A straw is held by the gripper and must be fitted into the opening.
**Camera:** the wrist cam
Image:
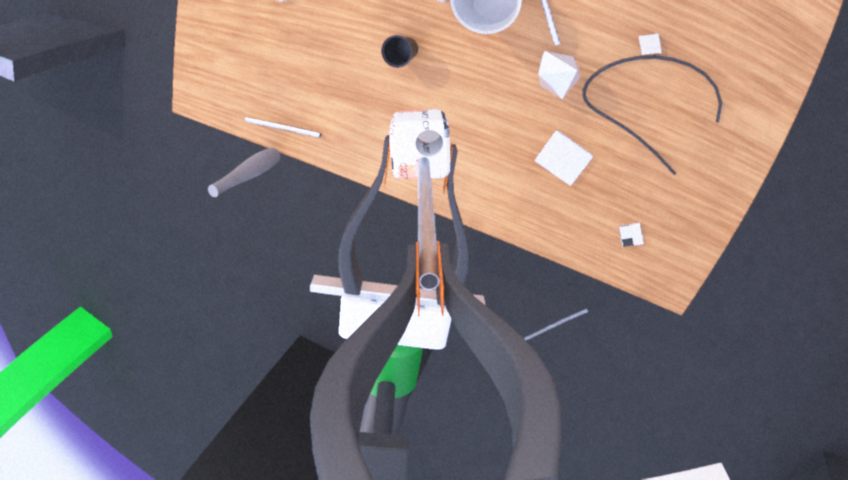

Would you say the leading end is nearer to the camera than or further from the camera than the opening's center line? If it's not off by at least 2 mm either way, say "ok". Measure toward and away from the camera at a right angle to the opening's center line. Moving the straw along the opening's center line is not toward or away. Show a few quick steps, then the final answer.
Leading end at (423, 162), opening at (429, 143)
Gap along the axis ≈ 1.6 mm
Pushed straight in, it lands at (423, 161)
Its miss has a component of 18.1 px further from the camera
Scale that way ≈ 1.6 px/mm
Offset = 18.1 / 1.6 = 11.3 mm
Answer: further
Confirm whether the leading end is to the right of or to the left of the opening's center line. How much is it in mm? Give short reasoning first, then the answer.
Leading end at (423, 162), opening at (429, 143)
Gap along the axis ≈ 1.6 mm
Pushed straight in, it lands at (423, 161)
Its miss has a component of 6.8 px to the left
Scale that way ≈ 1.69 px/mm
Offset = 6.8 / 1.69 = 4.0 mm
Answer: 4.0 mm left
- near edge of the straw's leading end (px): (423, 156)
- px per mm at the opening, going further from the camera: 1.6
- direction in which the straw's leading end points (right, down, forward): [-0.01, -0.48, 0.88]
